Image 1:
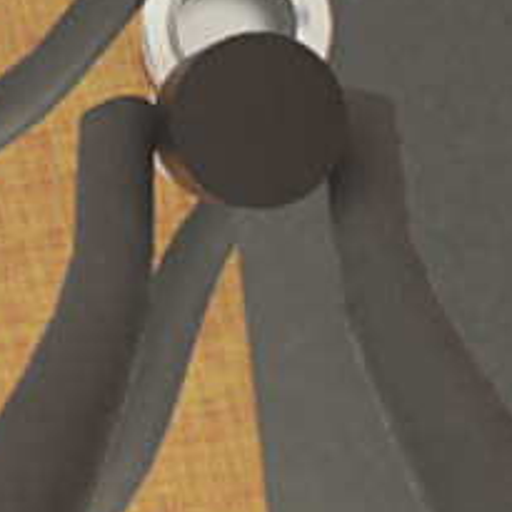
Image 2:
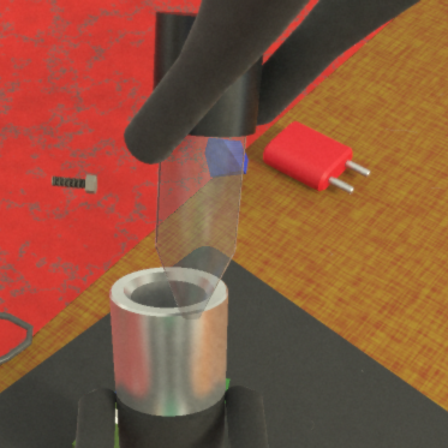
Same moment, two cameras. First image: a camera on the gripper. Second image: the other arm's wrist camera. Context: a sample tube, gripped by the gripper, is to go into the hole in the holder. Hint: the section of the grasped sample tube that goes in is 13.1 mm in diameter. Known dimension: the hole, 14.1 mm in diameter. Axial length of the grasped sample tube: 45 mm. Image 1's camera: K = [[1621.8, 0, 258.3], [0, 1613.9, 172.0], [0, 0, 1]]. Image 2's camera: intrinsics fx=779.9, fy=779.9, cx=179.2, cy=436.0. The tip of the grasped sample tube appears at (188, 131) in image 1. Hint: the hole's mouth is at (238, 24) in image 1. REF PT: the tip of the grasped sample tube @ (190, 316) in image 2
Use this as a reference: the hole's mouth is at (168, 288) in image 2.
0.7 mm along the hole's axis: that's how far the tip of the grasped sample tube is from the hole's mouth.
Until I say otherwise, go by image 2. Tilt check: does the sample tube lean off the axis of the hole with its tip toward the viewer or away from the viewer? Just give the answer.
toward

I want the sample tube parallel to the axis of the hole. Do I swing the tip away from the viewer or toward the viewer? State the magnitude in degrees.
4 degrees away

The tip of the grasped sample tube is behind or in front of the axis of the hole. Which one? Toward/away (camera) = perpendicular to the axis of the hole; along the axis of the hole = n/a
in front

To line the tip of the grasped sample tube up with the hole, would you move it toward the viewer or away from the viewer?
away

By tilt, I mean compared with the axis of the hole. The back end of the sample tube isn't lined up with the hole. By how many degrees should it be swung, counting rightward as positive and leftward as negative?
-4°
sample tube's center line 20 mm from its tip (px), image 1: (215, 127)
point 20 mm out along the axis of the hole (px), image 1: (252, 8)
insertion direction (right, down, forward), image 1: [-0.08, -0.01, 1.00]
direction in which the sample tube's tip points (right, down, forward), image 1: [-0.18, 0.00, 0.98]
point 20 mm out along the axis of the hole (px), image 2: (166, 178)
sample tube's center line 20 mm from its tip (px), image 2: (198, 196)
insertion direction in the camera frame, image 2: [0.01, 0.83, 0.56]
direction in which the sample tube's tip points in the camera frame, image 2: [-0.06, 0.86, 0.50]
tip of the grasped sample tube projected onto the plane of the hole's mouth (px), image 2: (190, 319)
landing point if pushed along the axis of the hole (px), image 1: (188, 131)

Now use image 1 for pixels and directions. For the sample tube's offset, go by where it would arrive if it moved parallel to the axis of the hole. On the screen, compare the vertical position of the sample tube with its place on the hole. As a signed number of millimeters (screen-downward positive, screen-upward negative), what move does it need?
-12.4 mm

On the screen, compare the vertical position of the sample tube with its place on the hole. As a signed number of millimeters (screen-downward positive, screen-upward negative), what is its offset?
+12.4 mm
